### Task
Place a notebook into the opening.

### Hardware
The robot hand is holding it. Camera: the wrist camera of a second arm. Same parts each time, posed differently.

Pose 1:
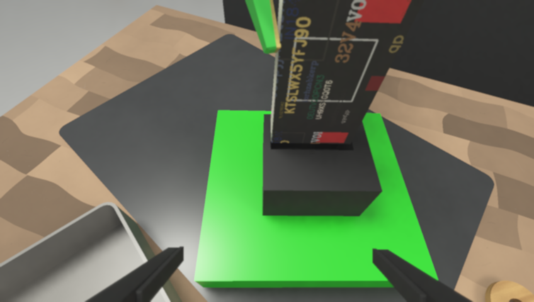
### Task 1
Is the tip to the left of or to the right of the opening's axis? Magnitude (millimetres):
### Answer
1.7 mm left

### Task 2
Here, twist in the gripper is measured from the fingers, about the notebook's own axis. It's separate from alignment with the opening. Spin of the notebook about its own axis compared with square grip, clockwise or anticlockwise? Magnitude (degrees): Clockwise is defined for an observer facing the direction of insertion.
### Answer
14° clockwise

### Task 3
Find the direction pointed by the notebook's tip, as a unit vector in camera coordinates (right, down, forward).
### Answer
[-0.04, 0.57, 0.82]

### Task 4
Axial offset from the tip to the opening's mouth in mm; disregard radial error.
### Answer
5.0 mm

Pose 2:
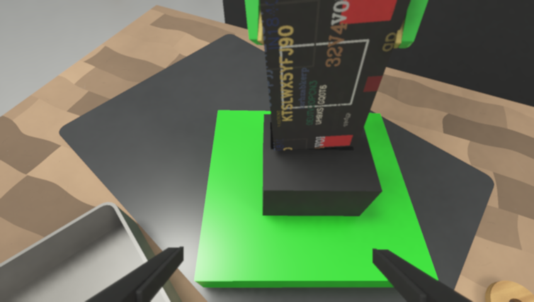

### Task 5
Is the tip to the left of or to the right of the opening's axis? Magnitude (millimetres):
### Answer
2.1 mm right

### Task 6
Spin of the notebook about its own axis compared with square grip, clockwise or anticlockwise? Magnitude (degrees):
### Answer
18° anticlockwise

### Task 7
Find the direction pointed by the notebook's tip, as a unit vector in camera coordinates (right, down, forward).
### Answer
[0.08, 0.56, 0.82]

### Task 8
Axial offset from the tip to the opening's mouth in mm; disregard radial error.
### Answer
7.8 mm

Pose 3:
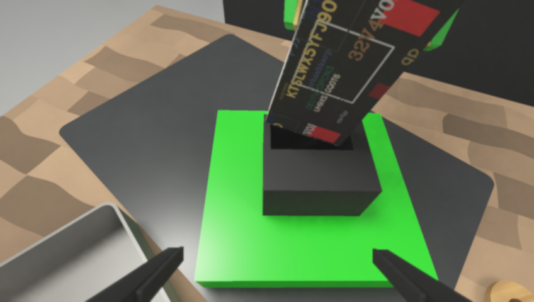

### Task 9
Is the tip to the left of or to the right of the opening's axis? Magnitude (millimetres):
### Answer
7.1 mm left

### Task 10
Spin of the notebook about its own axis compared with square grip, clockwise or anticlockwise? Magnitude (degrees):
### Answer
0°

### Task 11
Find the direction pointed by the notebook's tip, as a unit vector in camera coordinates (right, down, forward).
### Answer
[-0.22, 0.51, 0.83]

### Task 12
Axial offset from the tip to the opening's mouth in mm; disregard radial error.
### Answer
7.5 mm

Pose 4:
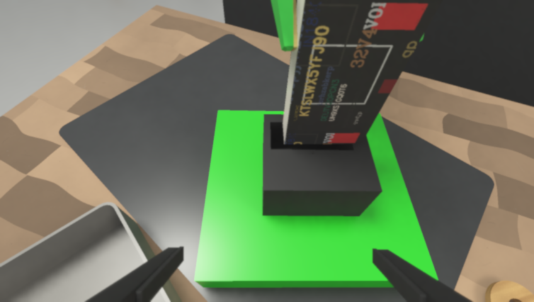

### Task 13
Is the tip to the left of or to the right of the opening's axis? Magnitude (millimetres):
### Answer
7.1 mm right

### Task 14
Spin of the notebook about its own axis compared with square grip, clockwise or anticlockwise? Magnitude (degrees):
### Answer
6° clockwise

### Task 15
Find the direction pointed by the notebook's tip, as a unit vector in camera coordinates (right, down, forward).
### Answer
[-0.03, 0.56, 0.83]

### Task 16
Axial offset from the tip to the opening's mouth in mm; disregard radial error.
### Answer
0.4 mm

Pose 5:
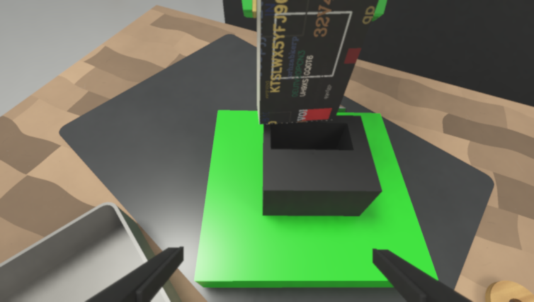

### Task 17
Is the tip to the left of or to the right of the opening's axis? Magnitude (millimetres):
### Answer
16.3 mm left

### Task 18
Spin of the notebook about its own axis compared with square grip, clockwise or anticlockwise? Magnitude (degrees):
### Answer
6° anticlockwise

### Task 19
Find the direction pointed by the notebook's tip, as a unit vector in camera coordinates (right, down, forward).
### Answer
[-0.03, 0.57, 0.82]

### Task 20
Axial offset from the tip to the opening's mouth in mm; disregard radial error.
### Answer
7.4 mm

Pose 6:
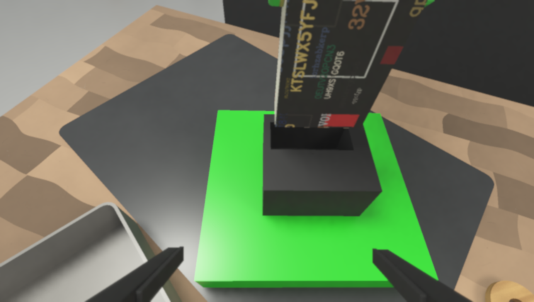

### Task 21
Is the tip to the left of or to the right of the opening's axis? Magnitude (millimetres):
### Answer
0.0 mm

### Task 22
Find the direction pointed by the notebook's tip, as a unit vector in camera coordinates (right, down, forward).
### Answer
[-0.03, 0.57, 0.82]

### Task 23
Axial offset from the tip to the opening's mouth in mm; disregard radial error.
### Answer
22.8 mm

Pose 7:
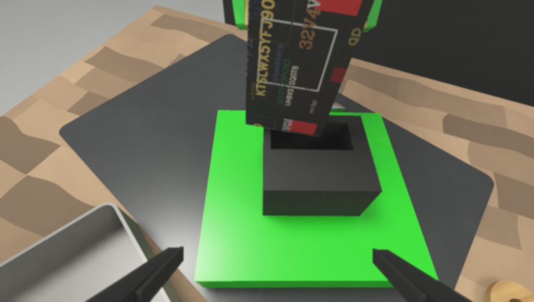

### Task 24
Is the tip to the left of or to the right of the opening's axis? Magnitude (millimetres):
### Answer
23.2 mm left

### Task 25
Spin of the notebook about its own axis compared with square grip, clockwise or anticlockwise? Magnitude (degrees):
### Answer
9° clockwise

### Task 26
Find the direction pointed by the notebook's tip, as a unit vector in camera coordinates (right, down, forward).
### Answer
[-0.09, 0.59, 0.80]

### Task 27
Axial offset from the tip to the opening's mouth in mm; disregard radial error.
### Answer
2.0 mm

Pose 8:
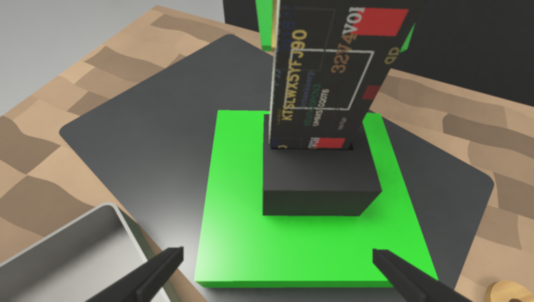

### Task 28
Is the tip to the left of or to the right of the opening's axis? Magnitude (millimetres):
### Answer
2.4 mm left

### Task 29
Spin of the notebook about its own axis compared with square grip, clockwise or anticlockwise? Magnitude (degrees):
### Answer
1° clockwise

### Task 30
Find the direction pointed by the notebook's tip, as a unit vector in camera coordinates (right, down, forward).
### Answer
[-0.03, 0.55, 0.83]

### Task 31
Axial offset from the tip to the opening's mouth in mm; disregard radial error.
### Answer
1.3 mm
